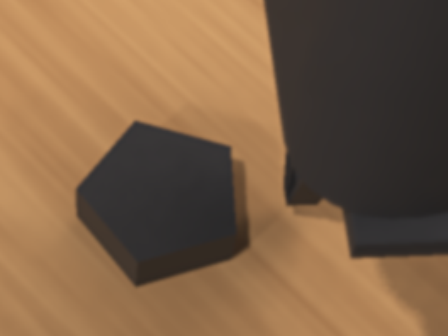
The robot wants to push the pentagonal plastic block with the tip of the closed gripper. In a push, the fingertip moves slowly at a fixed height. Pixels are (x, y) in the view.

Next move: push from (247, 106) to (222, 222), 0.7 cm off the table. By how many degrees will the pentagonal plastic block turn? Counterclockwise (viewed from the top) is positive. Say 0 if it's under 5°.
-44
